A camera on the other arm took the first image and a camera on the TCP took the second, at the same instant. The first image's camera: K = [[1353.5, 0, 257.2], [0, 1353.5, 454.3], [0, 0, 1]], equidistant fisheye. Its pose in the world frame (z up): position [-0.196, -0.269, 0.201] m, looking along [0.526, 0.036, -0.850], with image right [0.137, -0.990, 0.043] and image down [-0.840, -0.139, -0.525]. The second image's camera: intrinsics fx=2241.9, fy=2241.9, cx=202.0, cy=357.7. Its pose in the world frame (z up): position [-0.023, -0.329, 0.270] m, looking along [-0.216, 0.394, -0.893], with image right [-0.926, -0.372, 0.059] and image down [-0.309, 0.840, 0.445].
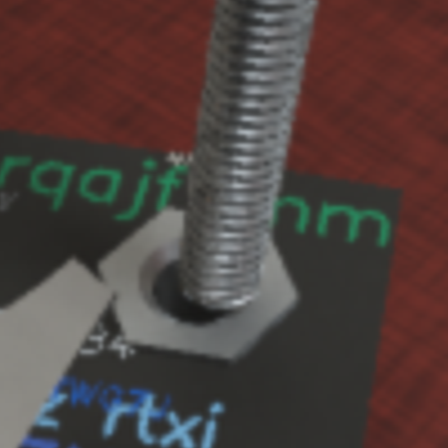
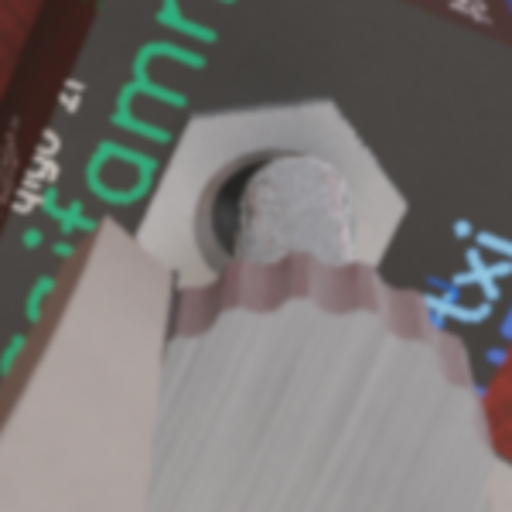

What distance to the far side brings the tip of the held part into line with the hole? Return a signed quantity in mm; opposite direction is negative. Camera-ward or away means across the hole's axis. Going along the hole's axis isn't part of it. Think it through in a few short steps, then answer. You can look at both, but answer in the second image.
The second image: tip at (297, 209), hole at (271, 222)
The first image: tip at (217, 280), hole at (197, 280)
Let g be the gap along the axis, d the offset away from the second image's camera, and s the offset to the right in the second image
s ≈ 3.0 mm
In the second image it looks -0.8 mm out along the axis: 0.4 g + 0.92 d - 0.01 s = -0.8
In the first image it looks 0.0 mm out along the axis: 0.63 g - 0.34 d - 0.7 s = 0.0
Solving: g = 2.3 mm, d = -1.9 mm
Answer: 1.9
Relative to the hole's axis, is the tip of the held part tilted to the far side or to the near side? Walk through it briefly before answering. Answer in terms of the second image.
If it were straight, the held part would be seen about 23° from end-on
It's seen about 15° from end-on
Its rear end leans 23 - 15 = 8° to the near side, so its tip points to the far side
Answer: far side
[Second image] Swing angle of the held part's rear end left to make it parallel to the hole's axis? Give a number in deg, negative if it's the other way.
-4
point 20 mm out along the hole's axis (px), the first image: (198, 183)
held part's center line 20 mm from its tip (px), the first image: (236, 170)
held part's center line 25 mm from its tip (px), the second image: (296, 279)
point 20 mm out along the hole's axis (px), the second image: (289, 302)
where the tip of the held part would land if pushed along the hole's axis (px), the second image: (294, 200)
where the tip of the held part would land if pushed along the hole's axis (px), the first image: (217, 290)
